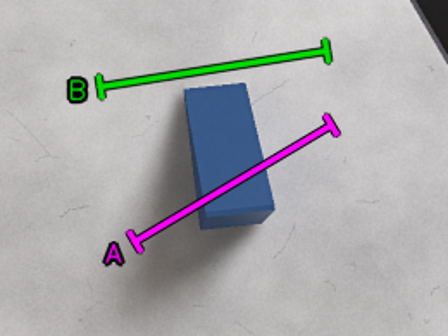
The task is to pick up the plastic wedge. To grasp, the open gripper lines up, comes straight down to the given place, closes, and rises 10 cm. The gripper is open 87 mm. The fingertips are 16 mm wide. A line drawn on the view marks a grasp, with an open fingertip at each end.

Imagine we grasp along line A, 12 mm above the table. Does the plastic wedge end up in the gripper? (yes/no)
yes
